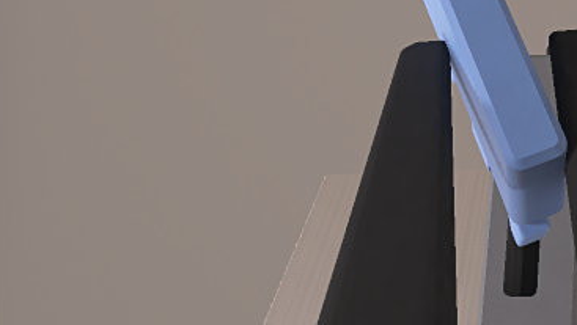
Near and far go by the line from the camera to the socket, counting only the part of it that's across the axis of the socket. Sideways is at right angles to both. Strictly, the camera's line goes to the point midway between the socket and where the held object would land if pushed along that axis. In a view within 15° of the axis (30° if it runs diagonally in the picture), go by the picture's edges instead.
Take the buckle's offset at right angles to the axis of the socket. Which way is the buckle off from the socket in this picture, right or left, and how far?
Left, 2 mm

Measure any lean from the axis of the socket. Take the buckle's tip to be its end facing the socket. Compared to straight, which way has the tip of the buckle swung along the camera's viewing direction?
Away from the camera

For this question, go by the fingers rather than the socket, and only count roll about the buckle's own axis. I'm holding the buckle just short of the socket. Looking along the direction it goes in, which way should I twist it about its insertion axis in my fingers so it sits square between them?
Clockwise

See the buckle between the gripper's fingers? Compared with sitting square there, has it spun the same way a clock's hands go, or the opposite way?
It has spun the opposite way to a clock's hands, by 17°.

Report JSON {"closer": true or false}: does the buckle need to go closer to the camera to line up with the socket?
{"closer": false}

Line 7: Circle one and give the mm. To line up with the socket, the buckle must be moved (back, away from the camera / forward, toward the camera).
Back, away from the camera, 3 mm

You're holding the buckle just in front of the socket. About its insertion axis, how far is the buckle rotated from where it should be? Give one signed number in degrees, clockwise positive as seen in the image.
-25°

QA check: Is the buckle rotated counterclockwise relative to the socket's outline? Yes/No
Yes

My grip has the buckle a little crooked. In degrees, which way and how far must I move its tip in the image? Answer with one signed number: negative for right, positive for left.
-6°
